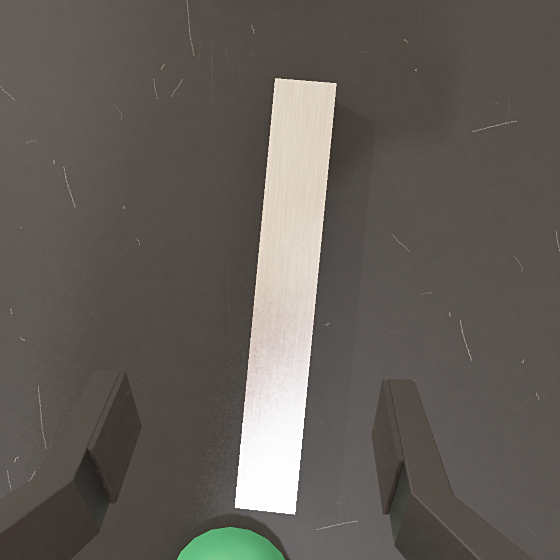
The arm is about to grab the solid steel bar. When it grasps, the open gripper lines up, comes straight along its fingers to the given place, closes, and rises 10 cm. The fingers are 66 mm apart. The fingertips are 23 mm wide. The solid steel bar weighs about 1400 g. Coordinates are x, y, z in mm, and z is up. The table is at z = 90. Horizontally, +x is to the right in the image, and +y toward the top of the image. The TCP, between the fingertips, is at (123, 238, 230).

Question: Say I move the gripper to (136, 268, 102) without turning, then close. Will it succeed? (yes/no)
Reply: yes
